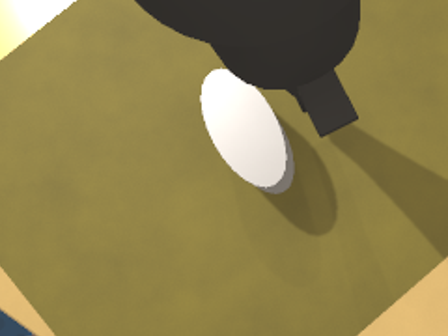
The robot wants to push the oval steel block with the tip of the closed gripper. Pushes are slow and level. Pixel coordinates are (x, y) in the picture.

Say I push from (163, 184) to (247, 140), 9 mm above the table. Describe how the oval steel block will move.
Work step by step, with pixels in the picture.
In the picture, it goes mostly right.
The center of mass is at (250, 134). Projected to the push's height, it's at (253, 138).
The push's line passes through the center of mass.
Pushing right, through the center of mass, slides it with almost no turn.
Answer: It slides along with almost no turn.
